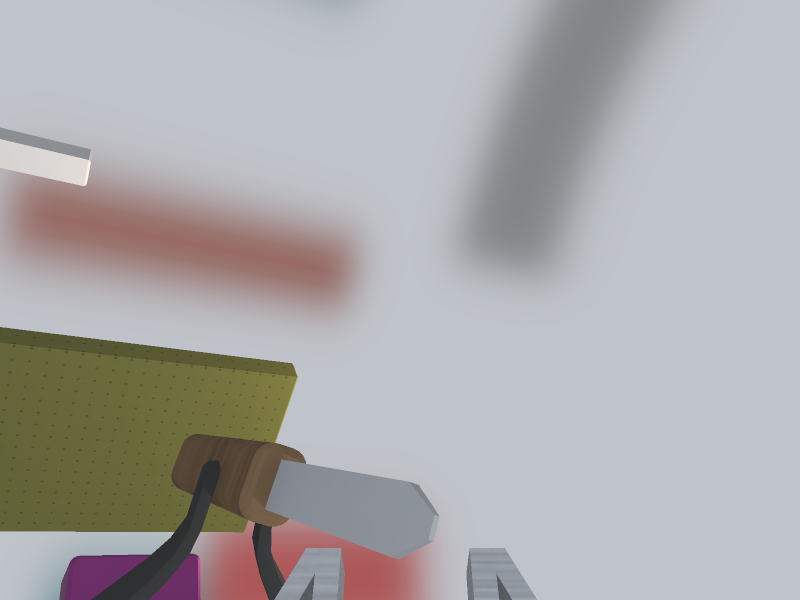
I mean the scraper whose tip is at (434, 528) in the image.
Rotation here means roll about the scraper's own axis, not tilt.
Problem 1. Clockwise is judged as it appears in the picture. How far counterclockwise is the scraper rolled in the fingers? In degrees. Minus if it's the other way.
-14
